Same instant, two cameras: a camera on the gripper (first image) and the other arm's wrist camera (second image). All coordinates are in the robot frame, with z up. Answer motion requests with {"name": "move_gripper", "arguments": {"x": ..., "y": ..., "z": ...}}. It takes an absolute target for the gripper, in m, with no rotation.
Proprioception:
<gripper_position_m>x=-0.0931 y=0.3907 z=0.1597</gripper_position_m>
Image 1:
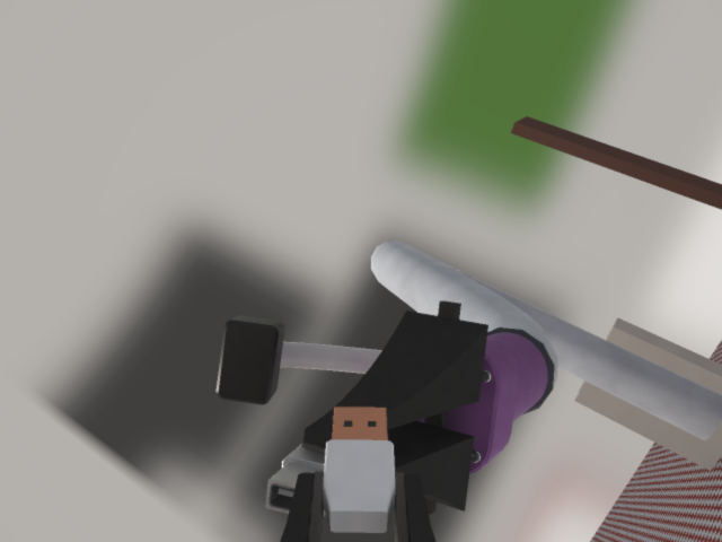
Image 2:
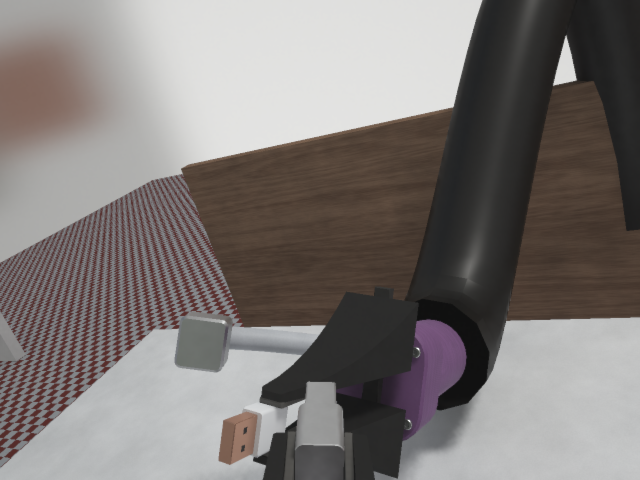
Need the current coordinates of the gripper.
x=-0.0931 y=0.3907 z=0.1597
